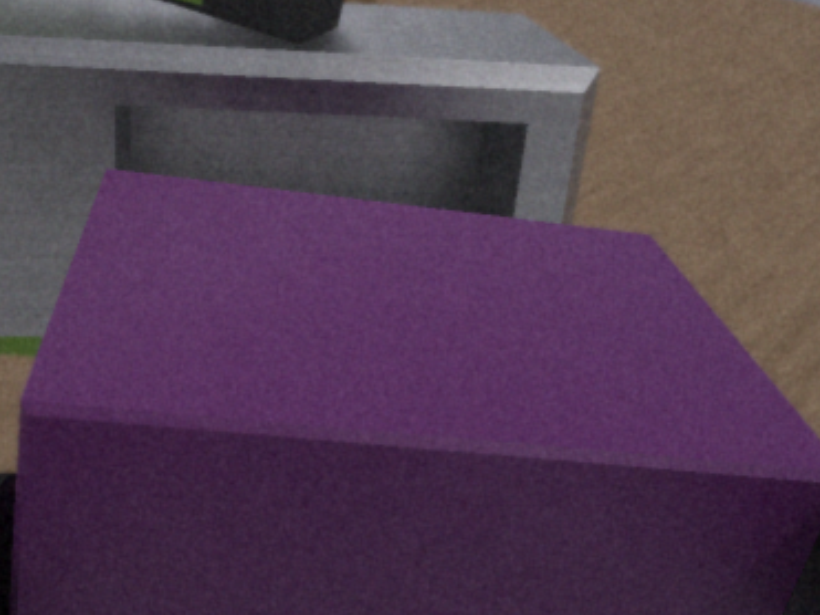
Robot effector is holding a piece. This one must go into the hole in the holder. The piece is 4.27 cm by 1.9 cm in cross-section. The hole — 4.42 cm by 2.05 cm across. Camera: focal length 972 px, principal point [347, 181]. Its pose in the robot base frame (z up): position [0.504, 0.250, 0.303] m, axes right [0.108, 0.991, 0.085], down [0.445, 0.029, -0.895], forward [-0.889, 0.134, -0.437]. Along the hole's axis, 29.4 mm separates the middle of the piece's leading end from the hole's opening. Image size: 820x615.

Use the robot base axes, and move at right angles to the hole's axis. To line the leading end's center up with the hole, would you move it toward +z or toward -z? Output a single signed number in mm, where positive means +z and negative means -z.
-3
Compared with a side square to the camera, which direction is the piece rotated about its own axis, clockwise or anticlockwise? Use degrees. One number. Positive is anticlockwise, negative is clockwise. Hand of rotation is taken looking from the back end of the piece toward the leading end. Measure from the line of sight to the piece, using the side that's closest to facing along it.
-20
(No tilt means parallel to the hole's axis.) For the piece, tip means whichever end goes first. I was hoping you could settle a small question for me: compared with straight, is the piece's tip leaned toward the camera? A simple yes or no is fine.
Yes
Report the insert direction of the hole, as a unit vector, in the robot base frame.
[-1.00, 0.00, -0.10]
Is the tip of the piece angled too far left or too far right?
Too far right
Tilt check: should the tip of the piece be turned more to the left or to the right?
left
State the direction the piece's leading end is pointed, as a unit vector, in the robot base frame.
[-1.00, 0.03, -0.06]
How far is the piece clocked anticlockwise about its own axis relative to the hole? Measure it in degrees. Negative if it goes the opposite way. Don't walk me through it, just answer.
-5
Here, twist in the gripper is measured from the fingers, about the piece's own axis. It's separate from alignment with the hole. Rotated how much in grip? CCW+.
-11°
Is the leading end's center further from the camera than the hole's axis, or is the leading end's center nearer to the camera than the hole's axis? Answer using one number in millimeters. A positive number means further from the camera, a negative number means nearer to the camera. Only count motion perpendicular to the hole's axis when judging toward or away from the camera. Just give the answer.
-3
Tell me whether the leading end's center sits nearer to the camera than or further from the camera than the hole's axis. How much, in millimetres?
Nearer, 3 mm
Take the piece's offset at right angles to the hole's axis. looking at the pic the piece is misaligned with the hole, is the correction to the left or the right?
to the left
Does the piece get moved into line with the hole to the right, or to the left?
left
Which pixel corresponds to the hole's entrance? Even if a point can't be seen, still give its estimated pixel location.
[320, 203]
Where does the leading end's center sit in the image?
[367, 306]
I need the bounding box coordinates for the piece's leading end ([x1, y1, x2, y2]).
[96, 172, 640, 420]
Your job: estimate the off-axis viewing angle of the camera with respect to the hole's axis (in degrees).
23°
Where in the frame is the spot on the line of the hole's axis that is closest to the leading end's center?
[353, 338]
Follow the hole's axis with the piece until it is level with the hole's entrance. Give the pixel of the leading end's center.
[330, 178]
